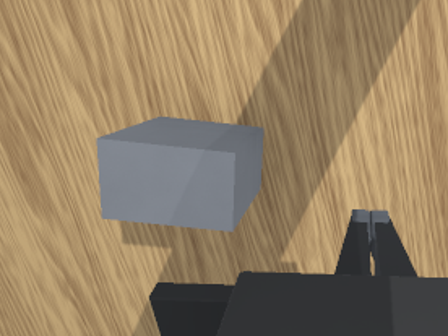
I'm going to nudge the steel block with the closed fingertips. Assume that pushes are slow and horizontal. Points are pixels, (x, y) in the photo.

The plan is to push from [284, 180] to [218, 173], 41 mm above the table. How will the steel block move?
It slides along with almost no turn.
